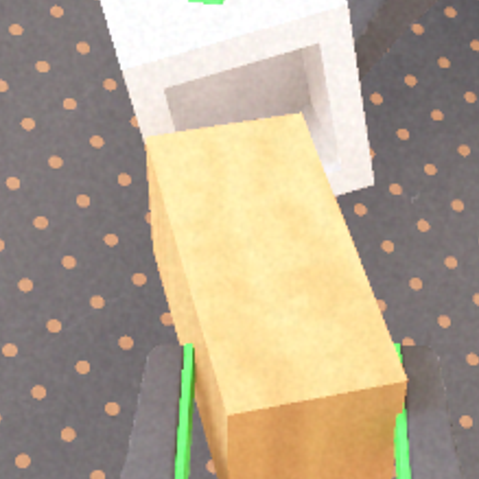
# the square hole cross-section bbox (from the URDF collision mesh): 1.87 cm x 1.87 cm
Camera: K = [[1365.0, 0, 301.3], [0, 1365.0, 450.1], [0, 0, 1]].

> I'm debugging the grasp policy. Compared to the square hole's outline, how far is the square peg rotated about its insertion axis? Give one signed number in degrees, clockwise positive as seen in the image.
9.8°

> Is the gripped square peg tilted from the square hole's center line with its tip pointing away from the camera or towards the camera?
Towards

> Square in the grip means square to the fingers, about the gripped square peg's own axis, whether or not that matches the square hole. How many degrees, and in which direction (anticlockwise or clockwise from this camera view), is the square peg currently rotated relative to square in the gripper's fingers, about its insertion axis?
1.8°, clockwise

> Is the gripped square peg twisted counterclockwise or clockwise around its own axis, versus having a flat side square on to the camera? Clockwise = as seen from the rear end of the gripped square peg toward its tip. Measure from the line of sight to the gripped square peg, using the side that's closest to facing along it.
Clockwise

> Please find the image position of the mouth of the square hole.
[256, 130]

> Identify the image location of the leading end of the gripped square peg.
[224, 184]

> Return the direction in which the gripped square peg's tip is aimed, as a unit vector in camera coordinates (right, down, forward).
[-0.26, -0.79, 0.55]

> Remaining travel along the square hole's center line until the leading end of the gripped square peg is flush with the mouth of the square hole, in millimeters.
7.5 mm

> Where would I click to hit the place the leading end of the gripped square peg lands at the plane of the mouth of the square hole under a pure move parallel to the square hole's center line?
[211, 146]

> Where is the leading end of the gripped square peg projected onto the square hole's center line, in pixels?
[271, 168]

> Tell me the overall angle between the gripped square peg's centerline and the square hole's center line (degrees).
6.1°
